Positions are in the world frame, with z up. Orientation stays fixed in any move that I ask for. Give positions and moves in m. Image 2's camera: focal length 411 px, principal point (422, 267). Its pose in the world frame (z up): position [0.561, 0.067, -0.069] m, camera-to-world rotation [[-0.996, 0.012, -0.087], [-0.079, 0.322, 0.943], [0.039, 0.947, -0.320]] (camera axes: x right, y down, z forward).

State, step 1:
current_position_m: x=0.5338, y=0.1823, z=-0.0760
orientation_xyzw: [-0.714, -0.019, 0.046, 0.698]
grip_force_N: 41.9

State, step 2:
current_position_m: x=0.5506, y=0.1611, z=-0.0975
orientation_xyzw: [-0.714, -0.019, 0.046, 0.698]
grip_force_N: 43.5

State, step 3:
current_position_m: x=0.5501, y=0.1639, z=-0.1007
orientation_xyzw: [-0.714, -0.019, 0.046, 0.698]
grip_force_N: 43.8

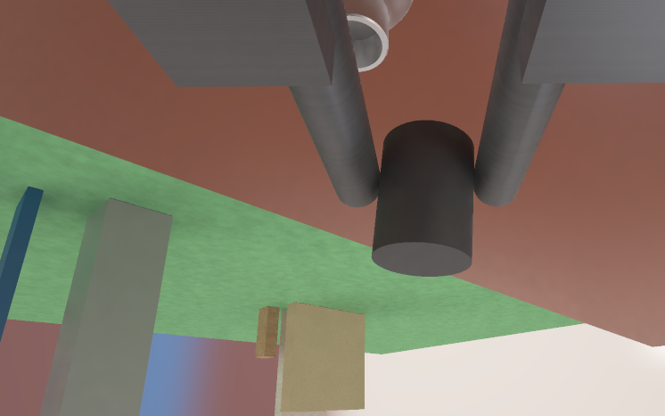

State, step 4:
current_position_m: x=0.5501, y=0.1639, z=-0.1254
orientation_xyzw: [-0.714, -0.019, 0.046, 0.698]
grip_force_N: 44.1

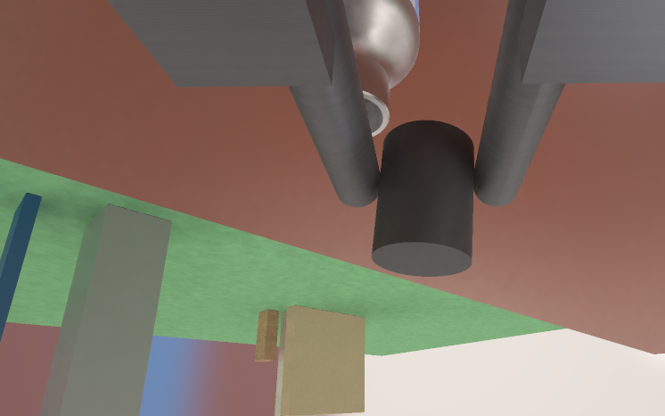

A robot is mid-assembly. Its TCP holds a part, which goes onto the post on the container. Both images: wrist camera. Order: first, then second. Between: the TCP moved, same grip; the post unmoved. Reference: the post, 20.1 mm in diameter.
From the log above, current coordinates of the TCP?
x=0.5501, y=0.1639, z=-0.1254

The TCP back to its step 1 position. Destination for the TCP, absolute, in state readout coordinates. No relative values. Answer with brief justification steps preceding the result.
Now at x=0.5501, y=0.1639, z=-0.1254
Move by x=-0.0163, y=0.0184, z=0.0494
x: 0.5501 - 0.0163 = 0.5338
y: 0.1639 + 0.0184 = 0.1823
z: -0.1254 + 0.0494 = -0.0760
Answer: x=0.5338, y=0.1823, z=-0.0760

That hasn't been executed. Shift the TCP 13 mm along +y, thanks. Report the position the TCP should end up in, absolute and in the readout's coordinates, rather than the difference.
x=0.5501, y=0.1769, z=-0.1254
